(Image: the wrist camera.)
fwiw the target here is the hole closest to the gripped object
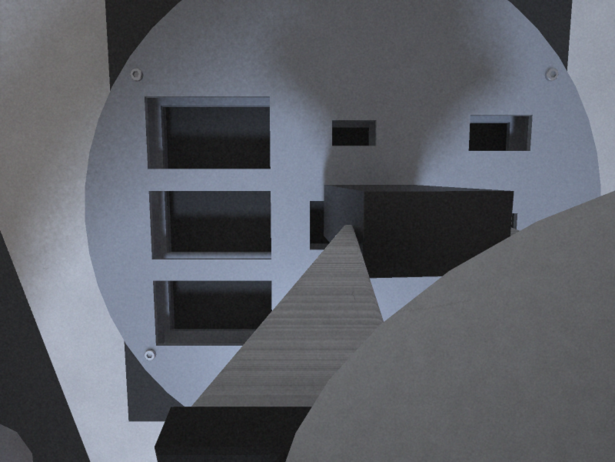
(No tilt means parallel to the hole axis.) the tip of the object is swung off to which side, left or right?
left
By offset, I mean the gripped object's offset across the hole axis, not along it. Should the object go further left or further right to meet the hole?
left
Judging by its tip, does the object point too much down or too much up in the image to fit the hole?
up
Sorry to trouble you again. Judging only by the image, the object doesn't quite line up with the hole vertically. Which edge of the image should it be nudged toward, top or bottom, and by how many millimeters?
Bottom, 8 mm
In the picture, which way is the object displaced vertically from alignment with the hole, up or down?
Up
